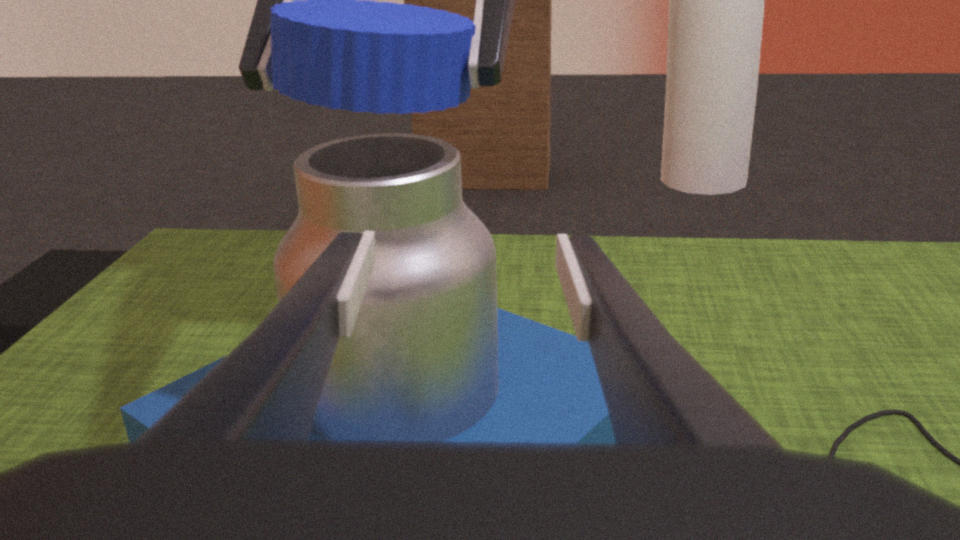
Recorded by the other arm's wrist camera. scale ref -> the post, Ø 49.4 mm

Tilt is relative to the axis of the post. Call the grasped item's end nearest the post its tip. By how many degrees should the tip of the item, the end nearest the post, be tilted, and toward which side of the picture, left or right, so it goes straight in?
6.7° to the right
